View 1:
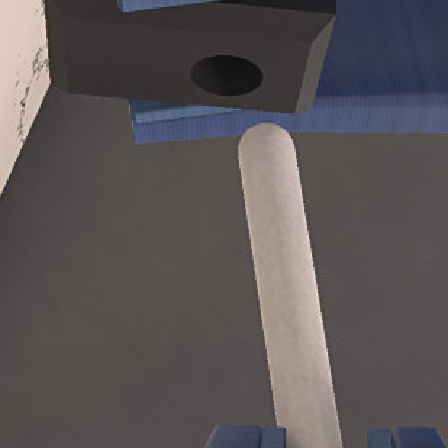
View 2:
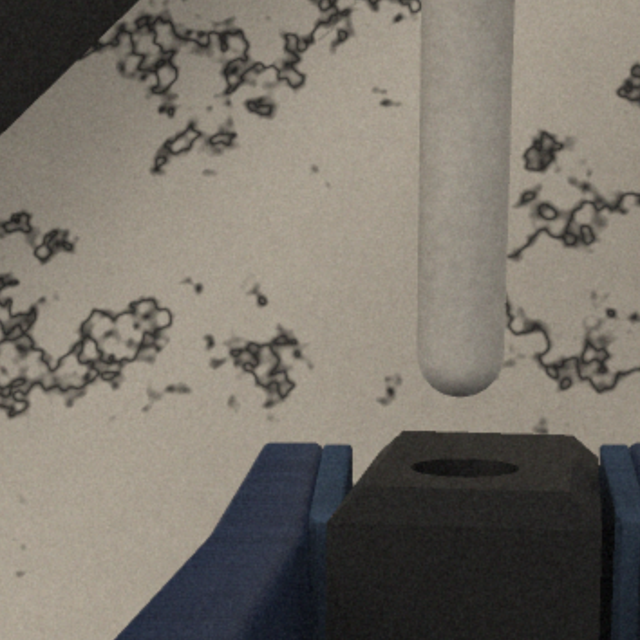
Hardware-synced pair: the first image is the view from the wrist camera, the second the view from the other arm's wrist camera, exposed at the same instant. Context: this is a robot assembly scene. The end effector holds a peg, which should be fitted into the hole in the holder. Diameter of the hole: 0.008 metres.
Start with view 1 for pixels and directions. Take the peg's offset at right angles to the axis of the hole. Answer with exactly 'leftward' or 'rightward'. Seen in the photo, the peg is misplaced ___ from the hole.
rightward
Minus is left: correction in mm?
-4.1 mm
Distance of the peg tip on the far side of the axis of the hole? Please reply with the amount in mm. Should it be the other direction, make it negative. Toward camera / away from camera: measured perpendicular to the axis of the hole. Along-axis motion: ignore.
0.5
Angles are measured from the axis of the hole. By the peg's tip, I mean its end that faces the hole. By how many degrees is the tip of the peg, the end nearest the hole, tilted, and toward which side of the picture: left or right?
9° to the left
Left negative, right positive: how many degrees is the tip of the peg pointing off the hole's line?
-9°
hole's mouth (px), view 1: (226, 76)
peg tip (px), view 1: (262, 127)
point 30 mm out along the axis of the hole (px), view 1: (216, 329)
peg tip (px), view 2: (459, 394)
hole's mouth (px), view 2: (465, 467)
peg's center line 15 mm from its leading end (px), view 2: (463, 181)
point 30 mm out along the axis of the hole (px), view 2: (472, 48)
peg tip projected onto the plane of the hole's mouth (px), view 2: (457, 477)
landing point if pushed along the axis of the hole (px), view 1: (264, 80)
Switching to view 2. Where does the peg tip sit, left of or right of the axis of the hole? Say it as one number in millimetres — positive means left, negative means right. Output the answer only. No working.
0.5
